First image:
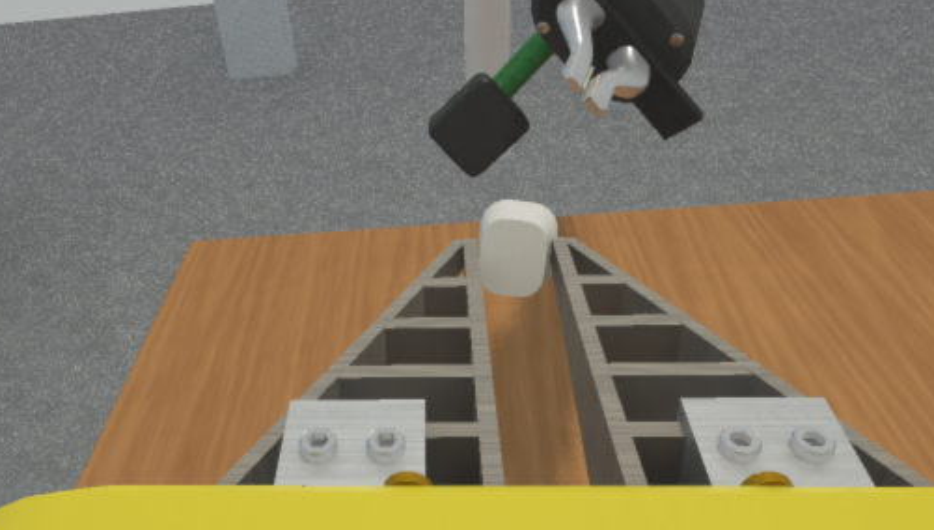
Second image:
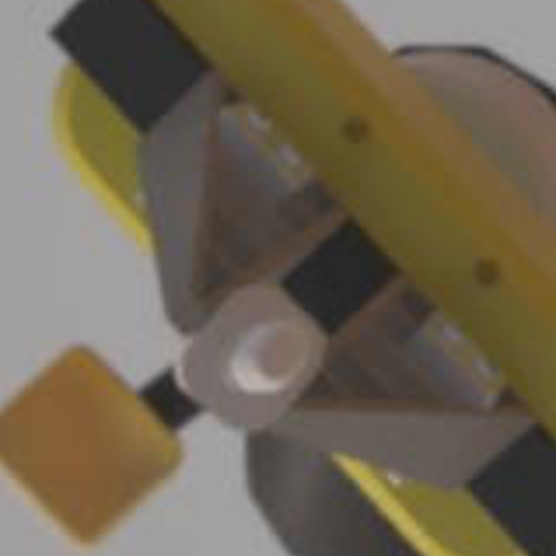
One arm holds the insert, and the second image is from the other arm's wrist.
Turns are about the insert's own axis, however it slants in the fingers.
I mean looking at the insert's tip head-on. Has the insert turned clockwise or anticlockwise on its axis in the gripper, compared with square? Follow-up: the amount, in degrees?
8 degrees anticlockwise
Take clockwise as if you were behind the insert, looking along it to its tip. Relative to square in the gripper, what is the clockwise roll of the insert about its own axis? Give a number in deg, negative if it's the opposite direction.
+8
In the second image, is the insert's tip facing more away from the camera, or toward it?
toward
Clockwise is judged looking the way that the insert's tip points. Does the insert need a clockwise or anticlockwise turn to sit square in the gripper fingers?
anticlockwise
